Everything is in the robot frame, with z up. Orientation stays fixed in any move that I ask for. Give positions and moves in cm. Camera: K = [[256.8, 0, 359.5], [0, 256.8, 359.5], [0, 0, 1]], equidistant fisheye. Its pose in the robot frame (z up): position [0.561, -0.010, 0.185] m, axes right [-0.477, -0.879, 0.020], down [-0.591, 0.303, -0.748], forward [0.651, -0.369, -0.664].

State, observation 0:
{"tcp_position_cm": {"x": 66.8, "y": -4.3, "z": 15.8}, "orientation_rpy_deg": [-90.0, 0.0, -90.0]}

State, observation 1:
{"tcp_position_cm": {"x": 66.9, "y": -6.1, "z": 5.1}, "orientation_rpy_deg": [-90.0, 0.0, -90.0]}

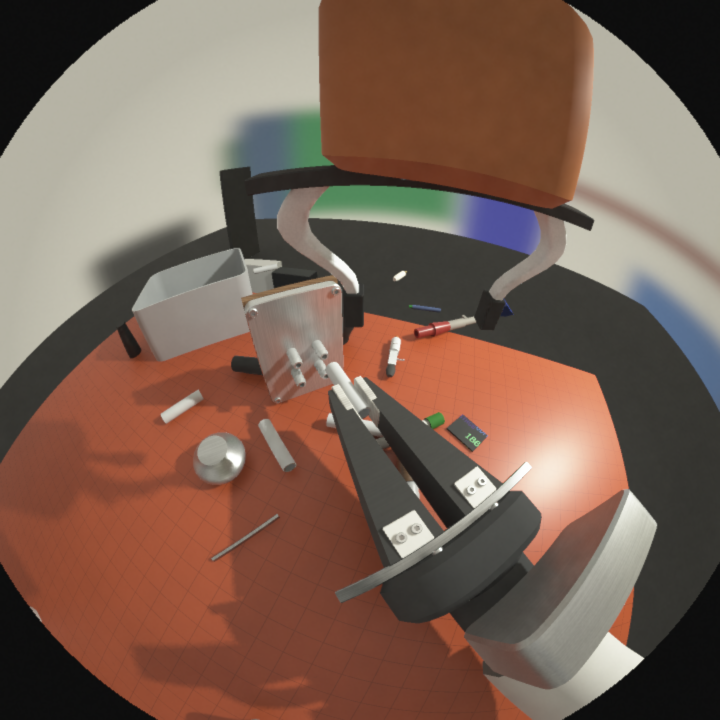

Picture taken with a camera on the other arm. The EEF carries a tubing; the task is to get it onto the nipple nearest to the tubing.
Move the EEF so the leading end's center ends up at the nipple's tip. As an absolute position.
{"x": 68.0, "y": -6.0, "z": 5.4}
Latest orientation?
[-90.0, 0.0, -90.0]
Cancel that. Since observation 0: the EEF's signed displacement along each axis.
{"x": 0.1, "y": -1.8, "z": -10.7}
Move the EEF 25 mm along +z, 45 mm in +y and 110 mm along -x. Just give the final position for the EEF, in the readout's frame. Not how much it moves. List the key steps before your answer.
Now at {"x": 66.9, "y": -6.1, "z": 5.1}
Move by {"x": -11.0, "y": 4.5, "z": 2.5}
x: 66.9 - 11.0 = 55.9
y: -6.1 + 4.5 = -1.6
z: 5.1 + 2.5 = 7.6
Answer: {"x": 55.9, "y": -1.6, "z": 7.6}
